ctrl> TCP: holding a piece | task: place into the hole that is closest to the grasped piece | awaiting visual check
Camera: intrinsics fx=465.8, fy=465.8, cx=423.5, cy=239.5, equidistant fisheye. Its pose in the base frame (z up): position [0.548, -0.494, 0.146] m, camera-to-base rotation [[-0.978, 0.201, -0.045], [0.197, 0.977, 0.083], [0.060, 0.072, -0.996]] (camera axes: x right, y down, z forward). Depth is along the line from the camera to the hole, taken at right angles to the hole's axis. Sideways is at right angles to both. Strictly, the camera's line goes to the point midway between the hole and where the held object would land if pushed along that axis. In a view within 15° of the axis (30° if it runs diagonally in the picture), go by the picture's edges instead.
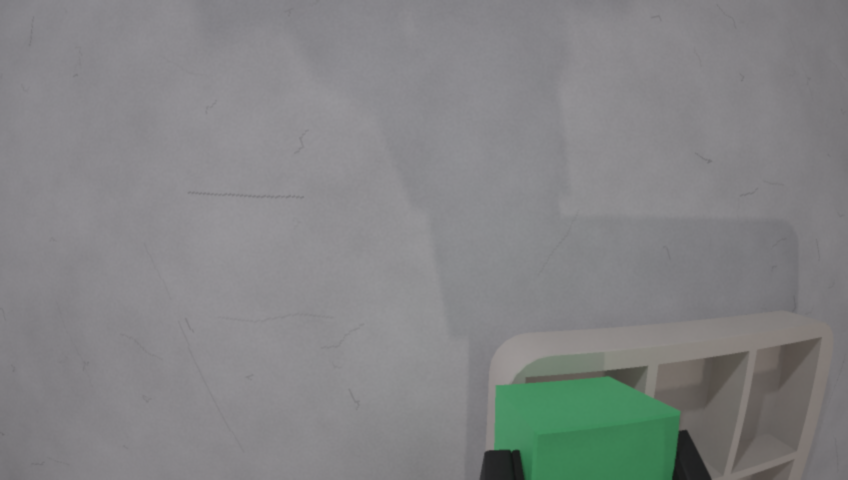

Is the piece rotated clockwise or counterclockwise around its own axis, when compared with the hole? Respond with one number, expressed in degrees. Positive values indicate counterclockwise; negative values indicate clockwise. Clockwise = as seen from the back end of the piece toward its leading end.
0
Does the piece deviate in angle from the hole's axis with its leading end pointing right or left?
Left
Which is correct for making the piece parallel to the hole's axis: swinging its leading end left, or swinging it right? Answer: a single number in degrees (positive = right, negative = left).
4
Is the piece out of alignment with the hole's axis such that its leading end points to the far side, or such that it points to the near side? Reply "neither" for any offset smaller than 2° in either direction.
Far side
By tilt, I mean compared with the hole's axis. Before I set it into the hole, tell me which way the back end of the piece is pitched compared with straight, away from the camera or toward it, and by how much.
Toward the camera by 7°
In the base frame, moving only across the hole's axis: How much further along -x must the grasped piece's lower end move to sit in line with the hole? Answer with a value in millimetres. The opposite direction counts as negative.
10.8
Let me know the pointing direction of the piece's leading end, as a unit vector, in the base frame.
[0.02, 0.14, -0.99]
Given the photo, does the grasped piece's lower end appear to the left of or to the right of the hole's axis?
Left
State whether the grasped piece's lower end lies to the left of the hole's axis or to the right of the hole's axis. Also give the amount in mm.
8.3 mm left
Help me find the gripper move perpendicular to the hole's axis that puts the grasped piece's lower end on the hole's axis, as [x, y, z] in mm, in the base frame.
[-10.8, 4.1, 0.0]
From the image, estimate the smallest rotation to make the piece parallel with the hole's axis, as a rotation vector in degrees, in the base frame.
[-8, 1, 0]
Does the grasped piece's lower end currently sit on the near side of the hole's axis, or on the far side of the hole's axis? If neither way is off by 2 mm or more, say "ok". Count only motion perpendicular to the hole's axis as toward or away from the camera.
Near side
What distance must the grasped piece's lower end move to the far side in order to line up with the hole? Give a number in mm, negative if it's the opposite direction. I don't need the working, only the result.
8.0
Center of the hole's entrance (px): x=581, y=446
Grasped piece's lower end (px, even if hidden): x=550, y=453
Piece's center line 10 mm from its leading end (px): x=561, y=466
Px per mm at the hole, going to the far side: 2.6
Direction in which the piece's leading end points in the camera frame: [-0.05, 0.07, 1.00]
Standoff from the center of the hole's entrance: 4.4 mm
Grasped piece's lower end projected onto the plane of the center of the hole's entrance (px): x=545, y=445
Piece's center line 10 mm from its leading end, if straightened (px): x=561, y=471
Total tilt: 8°
